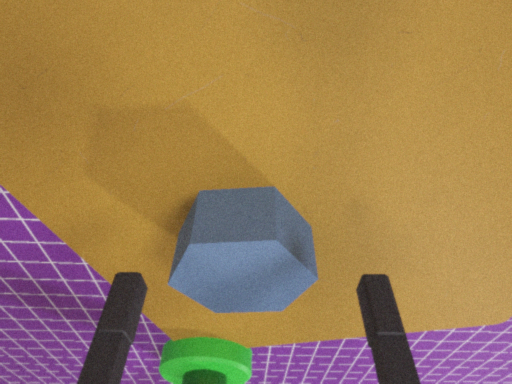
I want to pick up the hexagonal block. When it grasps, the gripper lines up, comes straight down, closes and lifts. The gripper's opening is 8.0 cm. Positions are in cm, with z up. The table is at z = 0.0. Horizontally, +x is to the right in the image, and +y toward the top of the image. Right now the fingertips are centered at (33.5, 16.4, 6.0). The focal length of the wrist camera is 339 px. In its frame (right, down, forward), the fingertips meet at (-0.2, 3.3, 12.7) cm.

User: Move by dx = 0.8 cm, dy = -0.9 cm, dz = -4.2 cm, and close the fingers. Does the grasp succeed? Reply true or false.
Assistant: false
